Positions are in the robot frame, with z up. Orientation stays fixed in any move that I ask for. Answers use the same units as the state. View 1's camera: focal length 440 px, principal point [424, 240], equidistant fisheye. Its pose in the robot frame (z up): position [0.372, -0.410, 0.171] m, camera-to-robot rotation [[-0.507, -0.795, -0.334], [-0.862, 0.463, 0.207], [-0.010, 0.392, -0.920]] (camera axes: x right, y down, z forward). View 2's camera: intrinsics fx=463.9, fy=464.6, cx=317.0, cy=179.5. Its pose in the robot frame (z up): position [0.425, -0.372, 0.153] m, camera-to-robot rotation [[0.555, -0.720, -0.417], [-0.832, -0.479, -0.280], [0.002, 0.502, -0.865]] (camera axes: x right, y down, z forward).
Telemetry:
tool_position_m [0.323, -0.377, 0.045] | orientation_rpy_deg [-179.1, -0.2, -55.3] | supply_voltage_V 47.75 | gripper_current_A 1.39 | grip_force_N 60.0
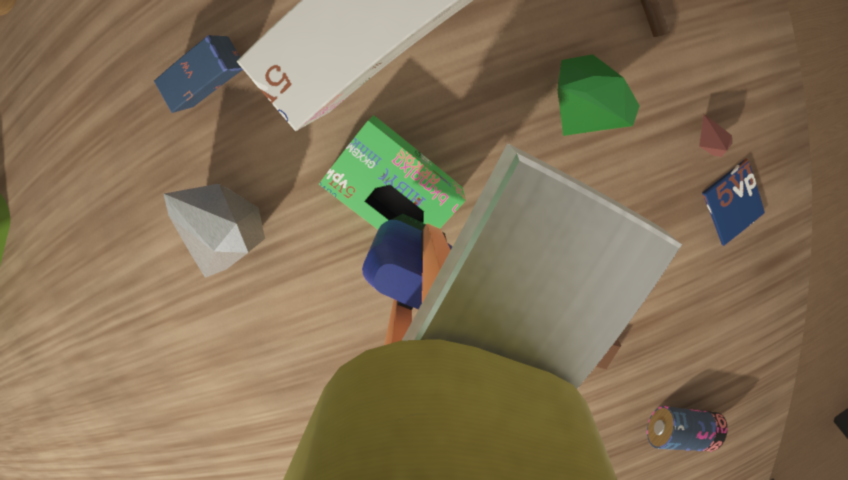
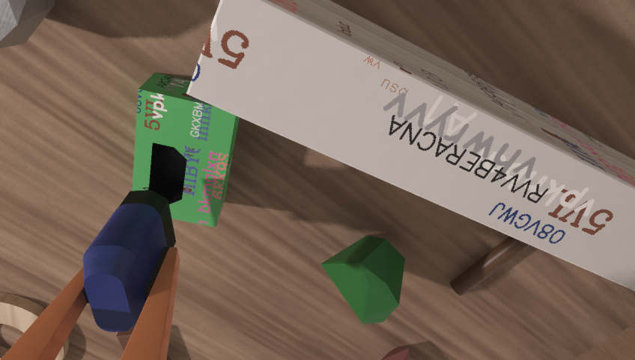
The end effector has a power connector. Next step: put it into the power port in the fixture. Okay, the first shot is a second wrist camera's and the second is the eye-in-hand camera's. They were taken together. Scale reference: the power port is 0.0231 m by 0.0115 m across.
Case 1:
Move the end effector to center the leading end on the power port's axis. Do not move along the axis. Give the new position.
[0.332, -0.373, 0.045]

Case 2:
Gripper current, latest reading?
1.39 A
